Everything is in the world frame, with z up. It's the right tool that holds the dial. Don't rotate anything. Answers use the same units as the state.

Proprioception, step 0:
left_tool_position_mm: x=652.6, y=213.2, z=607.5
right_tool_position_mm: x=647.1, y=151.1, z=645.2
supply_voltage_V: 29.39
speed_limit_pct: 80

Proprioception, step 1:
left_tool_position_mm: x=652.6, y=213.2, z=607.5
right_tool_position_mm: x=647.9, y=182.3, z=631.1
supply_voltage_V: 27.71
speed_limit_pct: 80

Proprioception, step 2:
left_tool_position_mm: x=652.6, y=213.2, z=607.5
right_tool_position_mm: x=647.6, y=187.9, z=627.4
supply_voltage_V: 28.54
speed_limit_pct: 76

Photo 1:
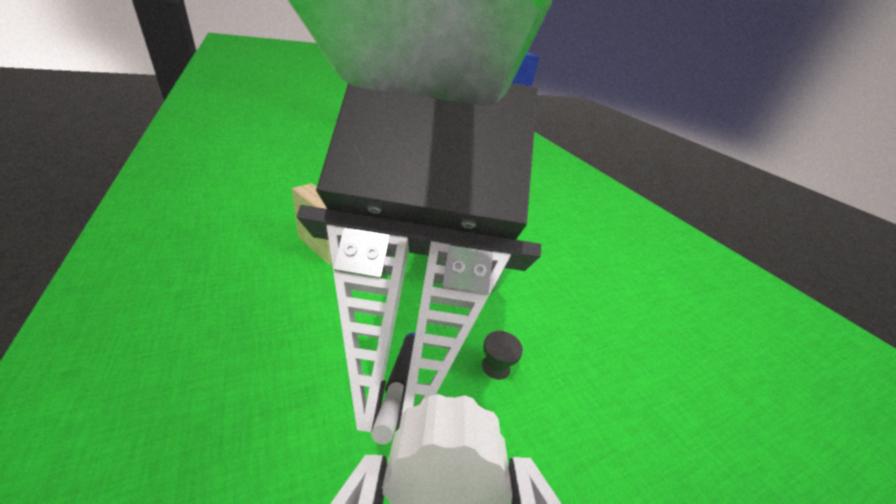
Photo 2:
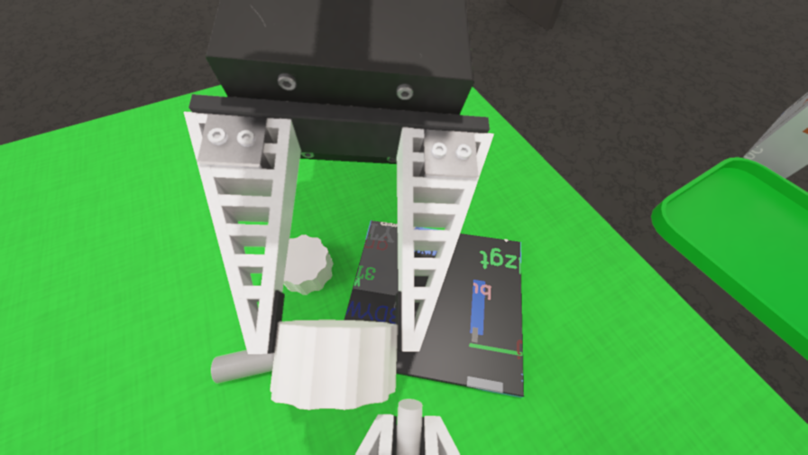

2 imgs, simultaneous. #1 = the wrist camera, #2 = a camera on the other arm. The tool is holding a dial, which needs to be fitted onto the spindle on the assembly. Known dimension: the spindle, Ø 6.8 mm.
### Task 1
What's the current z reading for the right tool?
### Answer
627.4 mm

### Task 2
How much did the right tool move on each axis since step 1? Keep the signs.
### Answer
x=-0.3, y=5.6, z=-3.7
